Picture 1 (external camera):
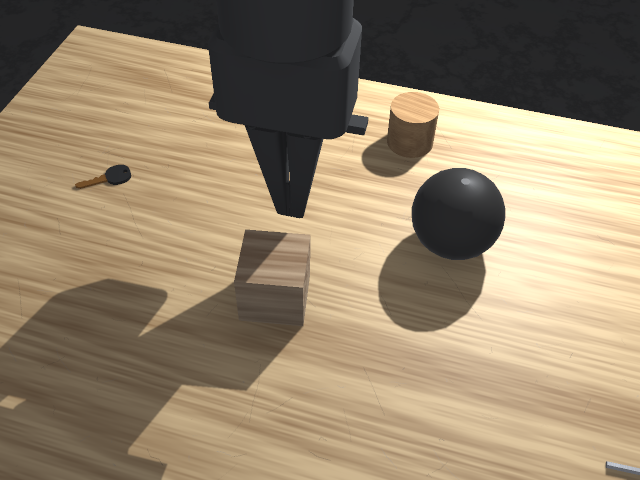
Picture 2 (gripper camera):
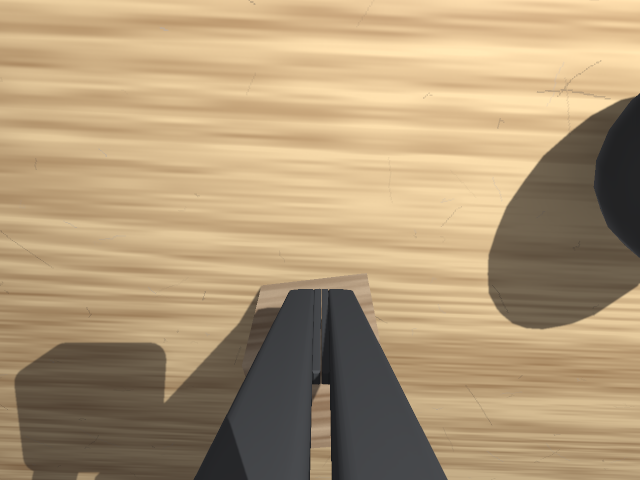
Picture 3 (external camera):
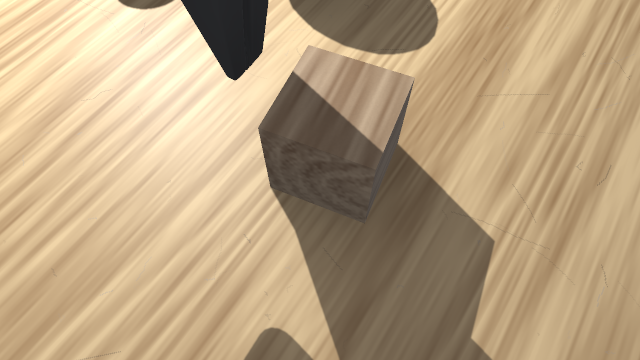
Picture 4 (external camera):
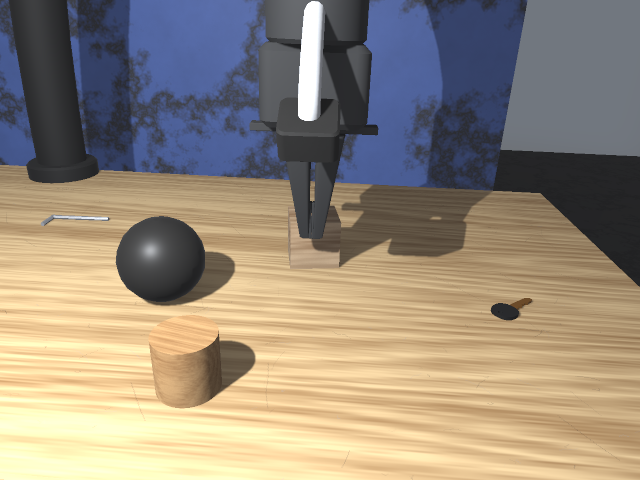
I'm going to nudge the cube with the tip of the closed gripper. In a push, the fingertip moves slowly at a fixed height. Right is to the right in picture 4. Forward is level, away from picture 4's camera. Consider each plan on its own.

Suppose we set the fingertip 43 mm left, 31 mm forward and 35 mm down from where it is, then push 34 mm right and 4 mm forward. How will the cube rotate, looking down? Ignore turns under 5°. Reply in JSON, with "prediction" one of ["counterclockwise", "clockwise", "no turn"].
{"prediction": "counterclockwise"}

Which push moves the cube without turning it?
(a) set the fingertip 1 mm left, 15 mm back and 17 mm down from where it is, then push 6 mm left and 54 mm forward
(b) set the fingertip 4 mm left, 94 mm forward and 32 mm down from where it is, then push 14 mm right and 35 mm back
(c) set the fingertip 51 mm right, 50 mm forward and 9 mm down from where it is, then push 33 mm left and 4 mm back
(c)

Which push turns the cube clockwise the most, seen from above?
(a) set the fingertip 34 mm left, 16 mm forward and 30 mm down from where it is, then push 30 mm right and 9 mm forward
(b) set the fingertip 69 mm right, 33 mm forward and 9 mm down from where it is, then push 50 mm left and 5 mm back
(b)

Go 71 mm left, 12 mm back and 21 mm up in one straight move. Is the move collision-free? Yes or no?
Yes

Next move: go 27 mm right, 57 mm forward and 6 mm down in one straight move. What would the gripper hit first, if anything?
The cube

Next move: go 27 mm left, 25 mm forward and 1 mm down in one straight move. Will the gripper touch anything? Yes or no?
Yes
